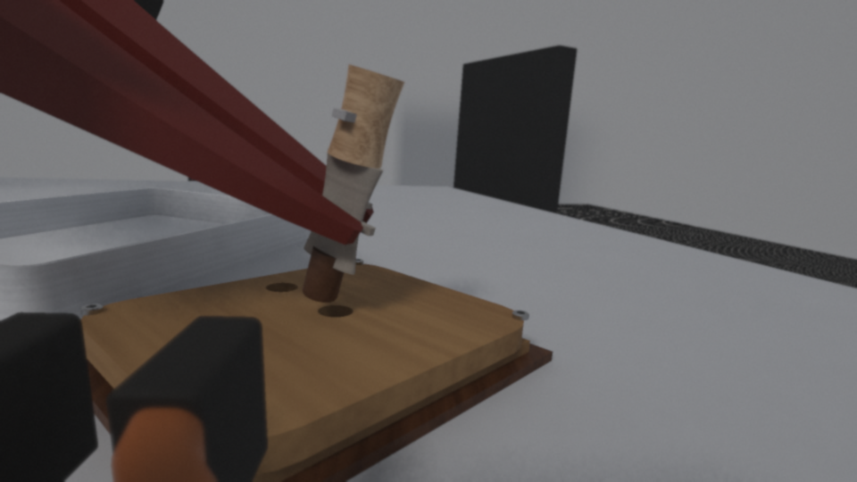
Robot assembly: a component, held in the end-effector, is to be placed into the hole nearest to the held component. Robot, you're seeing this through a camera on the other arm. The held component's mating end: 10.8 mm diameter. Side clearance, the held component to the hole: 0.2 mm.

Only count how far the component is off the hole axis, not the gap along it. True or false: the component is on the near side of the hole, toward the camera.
True

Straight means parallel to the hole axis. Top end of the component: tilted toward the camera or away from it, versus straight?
Toward

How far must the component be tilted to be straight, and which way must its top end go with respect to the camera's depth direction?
6 degrees, top end away from the camera

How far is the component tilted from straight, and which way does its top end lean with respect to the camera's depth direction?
6 degrees, top end toward the camera

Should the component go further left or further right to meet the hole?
right

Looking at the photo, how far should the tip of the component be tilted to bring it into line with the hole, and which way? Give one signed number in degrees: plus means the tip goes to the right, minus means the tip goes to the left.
12°

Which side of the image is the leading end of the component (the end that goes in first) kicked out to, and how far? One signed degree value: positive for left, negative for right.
12°
